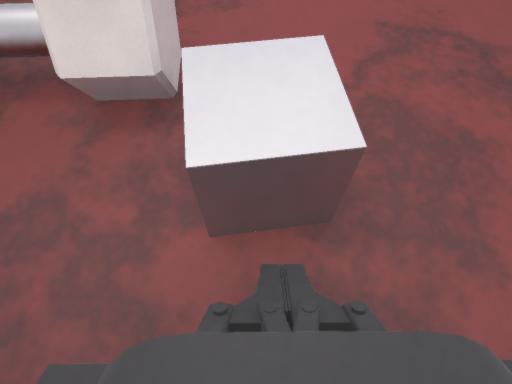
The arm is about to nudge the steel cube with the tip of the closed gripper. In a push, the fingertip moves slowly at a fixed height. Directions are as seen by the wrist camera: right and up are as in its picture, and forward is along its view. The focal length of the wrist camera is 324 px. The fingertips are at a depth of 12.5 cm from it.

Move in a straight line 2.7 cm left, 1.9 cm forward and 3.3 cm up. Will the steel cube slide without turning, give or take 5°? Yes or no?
No

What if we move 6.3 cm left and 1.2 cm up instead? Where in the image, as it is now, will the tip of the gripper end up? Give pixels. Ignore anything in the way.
(119, 247)
